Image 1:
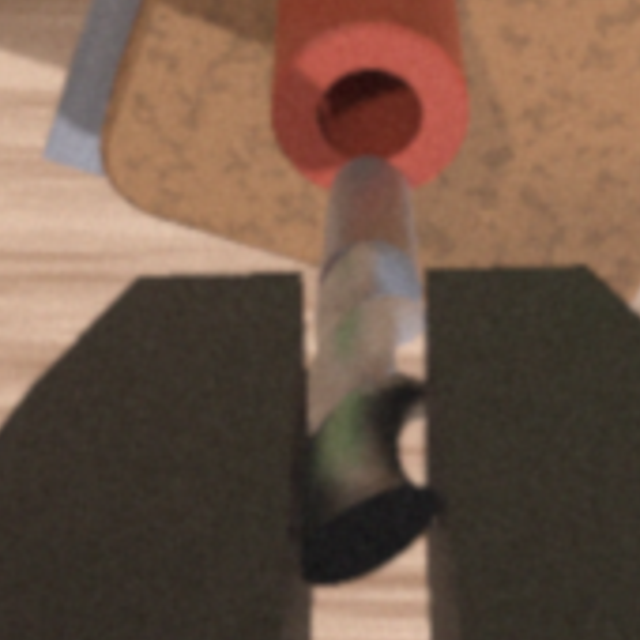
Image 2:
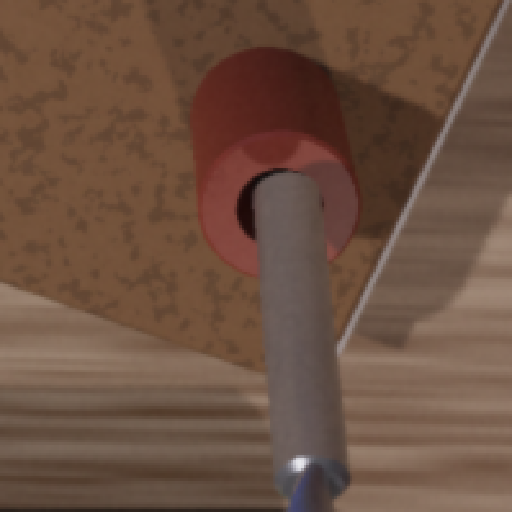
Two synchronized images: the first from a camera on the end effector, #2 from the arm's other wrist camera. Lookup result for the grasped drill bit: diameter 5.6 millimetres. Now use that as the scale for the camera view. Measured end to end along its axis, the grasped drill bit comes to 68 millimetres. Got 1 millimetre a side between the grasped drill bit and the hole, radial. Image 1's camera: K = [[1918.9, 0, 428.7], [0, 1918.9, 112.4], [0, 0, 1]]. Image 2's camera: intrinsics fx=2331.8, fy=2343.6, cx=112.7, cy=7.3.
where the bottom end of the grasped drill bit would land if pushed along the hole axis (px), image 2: (282, 168)
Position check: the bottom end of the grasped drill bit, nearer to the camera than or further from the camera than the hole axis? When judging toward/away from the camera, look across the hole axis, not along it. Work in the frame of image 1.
further
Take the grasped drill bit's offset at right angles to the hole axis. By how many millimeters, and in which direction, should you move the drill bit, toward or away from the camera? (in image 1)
3.8 mm toward the camera
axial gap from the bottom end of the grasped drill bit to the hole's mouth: 0.0047 m
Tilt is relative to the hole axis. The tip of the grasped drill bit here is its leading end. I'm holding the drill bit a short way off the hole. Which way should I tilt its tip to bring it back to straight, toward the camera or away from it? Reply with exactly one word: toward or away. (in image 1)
toward
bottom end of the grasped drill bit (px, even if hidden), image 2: (286, 191)
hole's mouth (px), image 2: (279, 208)
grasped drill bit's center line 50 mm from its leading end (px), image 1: (369, 394)
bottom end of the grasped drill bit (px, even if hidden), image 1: (369, 195)
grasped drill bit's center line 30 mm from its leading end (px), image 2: (312, 482)
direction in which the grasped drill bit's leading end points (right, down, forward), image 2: [-0.01, -0.65, 0.76]
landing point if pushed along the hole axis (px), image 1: (368, 162)
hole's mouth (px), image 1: (369, 115)
